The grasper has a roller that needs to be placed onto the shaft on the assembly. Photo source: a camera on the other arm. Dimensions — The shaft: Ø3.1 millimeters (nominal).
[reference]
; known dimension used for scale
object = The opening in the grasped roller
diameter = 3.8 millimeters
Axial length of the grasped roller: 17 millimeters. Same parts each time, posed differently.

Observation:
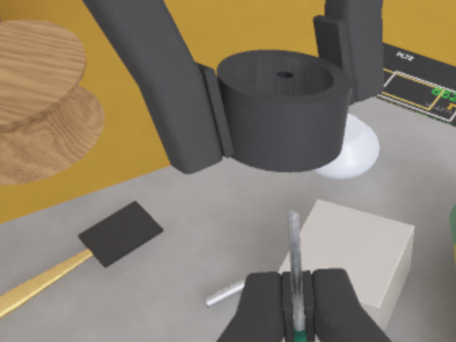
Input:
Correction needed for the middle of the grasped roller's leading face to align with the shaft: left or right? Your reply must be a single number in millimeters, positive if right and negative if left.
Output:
2.5
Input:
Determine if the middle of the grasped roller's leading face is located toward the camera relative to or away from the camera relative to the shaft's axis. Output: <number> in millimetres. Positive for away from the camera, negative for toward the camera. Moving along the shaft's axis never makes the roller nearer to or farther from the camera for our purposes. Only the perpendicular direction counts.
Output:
0.8
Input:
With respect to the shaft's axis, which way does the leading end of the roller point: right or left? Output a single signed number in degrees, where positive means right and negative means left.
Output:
-8
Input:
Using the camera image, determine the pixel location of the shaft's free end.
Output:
(292, 212)
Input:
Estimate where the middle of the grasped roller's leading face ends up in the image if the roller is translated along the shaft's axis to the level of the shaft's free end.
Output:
(283, 211)
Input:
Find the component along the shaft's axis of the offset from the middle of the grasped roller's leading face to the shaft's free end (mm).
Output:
19.3 mm

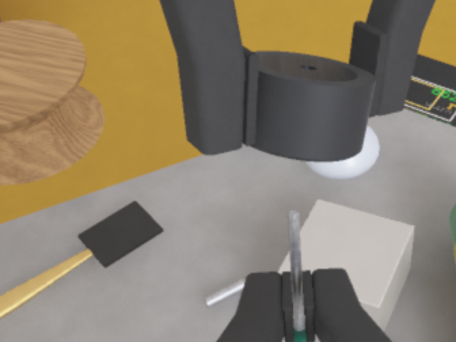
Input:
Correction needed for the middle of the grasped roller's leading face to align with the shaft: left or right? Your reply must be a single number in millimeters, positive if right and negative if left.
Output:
-2.1
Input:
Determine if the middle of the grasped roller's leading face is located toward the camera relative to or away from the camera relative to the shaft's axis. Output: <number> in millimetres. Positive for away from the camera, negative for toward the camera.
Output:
-2.3
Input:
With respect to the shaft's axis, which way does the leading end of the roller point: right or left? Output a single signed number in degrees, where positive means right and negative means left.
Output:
-11
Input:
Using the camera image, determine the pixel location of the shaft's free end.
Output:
(292, 212)
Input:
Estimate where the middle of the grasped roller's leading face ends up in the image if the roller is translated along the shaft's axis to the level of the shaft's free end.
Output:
(301, 216)
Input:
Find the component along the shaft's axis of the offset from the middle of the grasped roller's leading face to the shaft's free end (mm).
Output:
21.1 mm

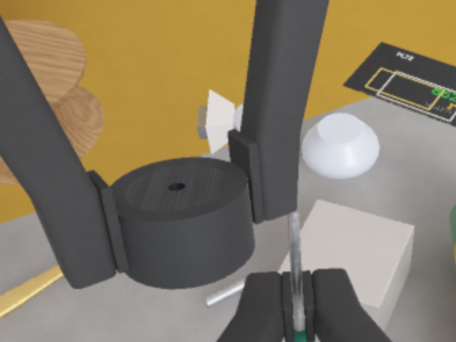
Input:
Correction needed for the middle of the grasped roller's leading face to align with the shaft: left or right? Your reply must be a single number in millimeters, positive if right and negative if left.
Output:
25.9
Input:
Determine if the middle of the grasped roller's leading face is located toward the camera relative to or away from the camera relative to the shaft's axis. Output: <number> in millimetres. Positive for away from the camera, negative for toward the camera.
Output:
-17.6
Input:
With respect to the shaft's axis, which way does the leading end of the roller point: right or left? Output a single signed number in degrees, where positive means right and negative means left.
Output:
1
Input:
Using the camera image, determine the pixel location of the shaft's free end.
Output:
(292, 212)
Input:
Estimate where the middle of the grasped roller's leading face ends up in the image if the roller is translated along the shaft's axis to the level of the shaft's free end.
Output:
(190, 261)
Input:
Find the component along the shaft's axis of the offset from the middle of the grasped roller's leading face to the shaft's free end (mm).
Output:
2.3 mm

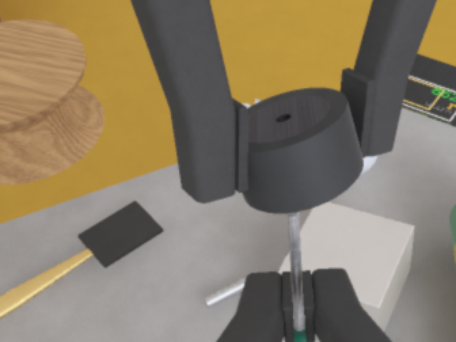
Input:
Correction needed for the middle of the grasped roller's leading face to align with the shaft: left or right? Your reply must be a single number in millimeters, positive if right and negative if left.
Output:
-3.1
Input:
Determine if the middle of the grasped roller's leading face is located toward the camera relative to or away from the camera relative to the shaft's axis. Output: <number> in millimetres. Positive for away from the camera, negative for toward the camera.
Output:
-0.3
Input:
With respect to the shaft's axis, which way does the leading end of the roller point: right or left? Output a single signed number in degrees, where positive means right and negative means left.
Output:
14
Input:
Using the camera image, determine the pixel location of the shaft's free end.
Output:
(292, 212)
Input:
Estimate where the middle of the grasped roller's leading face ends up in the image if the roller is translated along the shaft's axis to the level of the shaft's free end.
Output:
(305, 212)
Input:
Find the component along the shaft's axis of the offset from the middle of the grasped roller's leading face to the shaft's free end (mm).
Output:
9.4 mm

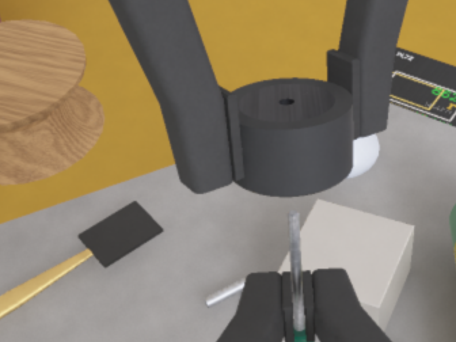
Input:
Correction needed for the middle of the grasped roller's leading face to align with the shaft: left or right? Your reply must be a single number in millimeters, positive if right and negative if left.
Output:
0.0
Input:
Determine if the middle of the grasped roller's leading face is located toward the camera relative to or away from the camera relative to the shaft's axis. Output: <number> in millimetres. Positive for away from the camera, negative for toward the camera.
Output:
0.0
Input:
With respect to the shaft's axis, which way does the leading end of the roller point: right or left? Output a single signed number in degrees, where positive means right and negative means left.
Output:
0
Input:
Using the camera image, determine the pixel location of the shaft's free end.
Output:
(292, 212)
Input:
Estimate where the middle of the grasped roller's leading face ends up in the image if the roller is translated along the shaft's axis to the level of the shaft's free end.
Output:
(292, 212)
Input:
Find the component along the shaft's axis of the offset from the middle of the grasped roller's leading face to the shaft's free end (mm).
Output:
12.7 mm

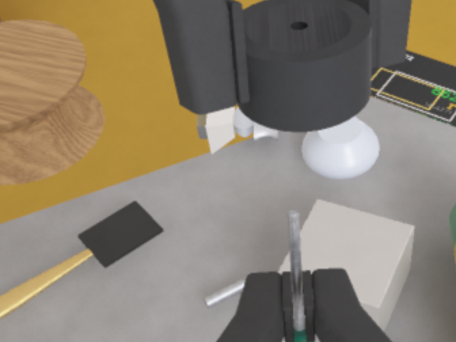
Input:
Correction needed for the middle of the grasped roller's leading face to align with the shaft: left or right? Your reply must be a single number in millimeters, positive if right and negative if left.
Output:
-3.9
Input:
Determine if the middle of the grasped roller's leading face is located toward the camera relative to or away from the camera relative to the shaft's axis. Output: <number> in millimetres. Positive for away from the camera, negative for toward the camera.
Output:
-1.0
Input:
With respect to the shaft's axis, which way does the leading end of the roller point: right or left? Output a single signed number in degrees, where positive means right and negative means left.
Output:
1
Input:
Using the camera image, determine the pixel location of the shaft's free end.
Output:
(292, 212)
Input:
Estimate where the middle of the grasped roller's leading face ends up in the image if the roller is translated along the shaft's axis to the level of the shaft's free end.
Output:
(308, 213)
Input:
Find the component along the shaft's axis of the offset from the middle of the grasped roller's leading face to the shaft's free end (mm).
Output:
31.4 mm
